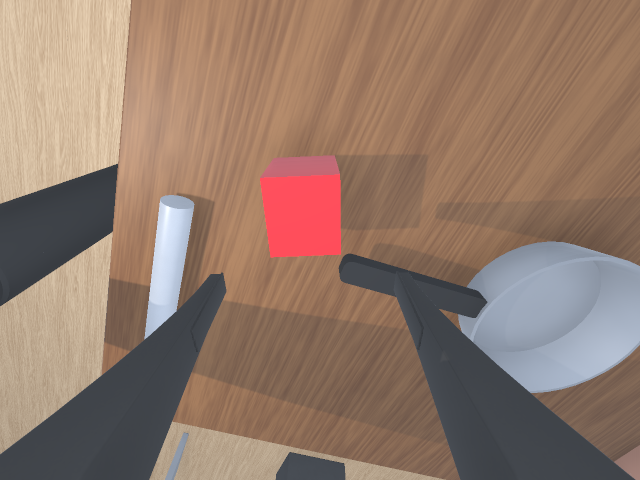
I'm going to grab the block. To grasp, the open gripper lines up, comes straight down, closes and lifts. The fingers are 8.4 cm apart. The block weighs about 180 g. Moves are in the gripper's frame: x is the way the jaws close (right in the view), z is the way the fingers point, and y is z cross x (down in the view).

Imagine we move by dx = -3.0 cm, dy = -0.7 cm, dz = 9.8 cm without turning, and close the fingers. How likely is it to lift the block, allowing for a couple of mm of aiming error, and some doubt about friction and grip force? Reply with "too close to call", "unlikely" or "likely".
unlikely

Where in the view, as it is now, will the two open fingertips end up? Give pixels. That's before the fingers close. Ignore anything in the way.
[221, 203] and [328, 202]

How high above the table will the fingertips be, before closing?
3.4 cm

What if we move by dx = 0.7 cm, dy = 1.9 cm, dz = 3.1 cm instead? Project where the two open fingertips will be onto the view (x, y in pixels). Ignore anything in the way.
[255, 278] and [390, 277]

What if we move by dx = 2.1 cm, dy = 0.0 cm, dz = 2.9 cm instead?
[275, 252] and [418, 251]

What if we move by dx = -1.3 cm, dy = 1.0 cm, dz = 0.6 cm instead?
[206, 292] and [365, 290]

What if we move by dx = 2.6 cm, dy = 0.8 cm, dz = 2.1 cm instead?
[283, 271] and [430, 270]

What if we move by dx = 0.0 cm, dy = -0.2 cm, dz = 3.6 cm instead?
[241, 244] and [380, 243]

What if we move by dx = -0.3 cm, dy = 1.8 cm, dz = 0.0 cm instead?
[224, 311] and [384, 309]

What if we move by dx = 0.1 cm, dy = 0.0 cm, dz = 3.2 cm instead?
[242, 251] and [384, 250]

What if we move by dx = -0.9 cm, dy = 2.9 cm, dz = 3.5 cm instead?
[233, 287] and [362, 286]
